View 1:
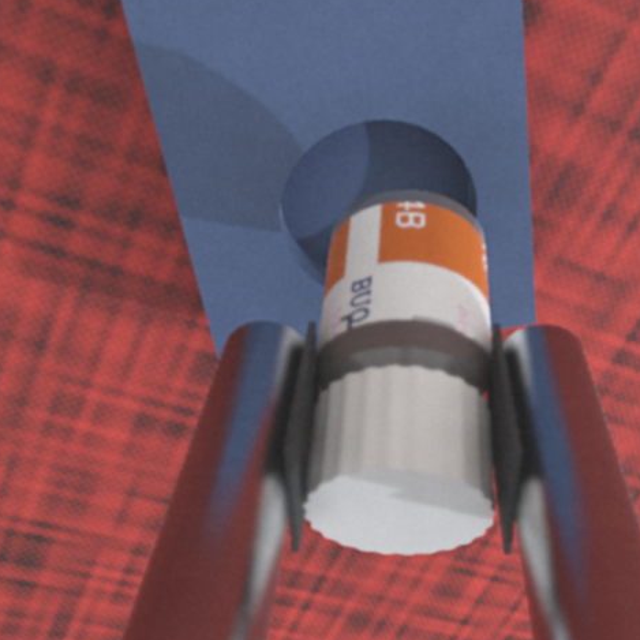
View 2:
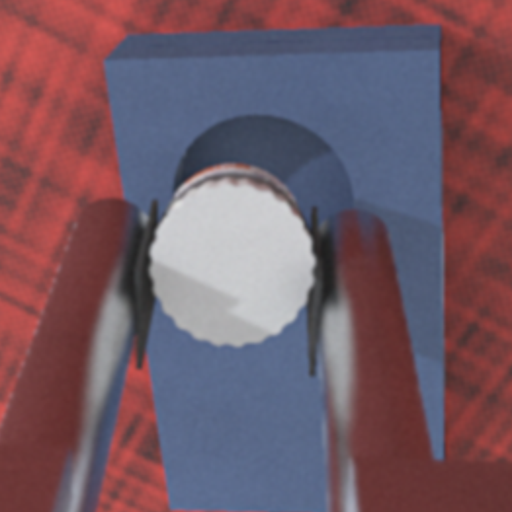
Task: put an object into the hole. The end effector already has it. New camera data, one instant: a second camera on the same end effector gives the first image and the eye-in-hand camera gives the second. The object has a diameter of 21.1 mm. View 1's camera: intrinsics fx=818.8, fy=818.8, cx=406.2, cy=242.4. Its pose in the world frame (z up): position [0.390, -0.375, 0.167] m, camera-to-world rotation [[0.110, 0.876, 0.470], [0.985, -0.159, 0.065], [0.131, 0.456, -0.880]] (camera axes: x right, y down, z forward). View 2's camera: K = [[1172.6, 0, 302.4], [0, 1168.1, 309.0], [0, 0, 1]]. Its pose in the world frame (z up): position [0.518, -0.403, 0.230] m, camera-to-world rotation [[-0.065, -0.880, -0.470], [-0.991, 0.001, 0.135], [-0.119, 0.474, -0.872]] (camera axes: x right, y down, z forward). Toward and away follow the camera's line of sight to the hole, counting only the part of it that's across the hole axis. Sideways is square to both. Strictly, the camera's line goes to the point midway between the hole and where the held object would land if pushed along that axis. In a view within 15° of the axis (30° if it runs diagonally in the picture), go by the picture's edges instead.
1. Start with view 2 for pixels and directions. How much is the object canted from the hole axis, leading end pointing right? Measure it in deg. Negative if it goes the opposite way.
-2

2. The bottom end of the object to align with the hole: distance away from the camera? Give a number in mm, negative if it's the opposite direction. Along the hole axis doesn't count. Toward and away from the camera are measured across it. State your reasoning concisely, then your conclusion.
View 2: leading end at [234, 230], hole at [262, 201]
View 1: leading end at [408, 235], hole at [380, 214]
Let g be the gap along the axis, d the offset away from view 2's camera, and s the offset to the right in view 2
s ≈ -2.5 mm
In view 2 it looks 5.8 mm out along the axis: 0.42 g + 0.91 d + 0.01 s = 5.8
In view 1 it looks 3.7 mm out along the axis: 0.44 g - 0.78 d - 0.44 s = 3.7
Solving: g = 9.5 mm, d = 2.0 mm
Answer: -2.0

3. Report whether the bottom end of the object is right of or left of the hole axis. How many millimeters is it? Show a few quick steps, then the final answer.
Leading end at [234, 230], hole at [262, 201]
Gap along the axis ≈ 9.6 mm
Pushed straight in, it lands at [244, 206]
Its miss has a component of 15.3 px left
Scale that way ≈ 6.14 px/mm
Offset = 15.3 / 6.14 = 2.5 mm
Answer: Left, 2.5 mm

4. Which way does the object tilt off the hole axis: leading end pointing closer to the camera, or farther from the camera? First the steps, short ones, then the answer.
Leading end at [234, 230]
30 mm back along its center line: [233, 254]
If it were straight, that would be at [196, 323]
The difference has a component of 69.8 px closer to the camera
At about 6.53 px/mm, that's 69.8 / 6.53 = 10.7 mm
Its rear end leans asin(10.7 / 30) = 21° that way, so its leading end points farther from the camera
Answer: Farther

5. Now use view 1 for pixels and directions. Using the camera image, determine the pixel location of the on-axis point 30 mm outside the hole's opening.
[406, 322]

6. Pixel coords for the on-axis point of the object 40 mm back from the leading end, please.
[399, 506]

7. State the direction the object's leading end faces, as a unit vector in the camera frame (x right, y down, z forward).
[0.03, -0.72, 0.69]

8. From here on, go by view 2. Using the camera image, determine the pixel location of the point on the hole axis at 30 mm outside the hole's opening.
[230, 285]

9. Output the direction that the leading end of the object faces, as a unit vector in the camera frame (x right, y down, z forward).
[-0.05, -0.17, 0.98]

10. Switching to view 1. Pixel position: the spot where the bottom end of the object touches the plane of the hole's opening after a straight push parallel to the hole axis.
[399, 206]
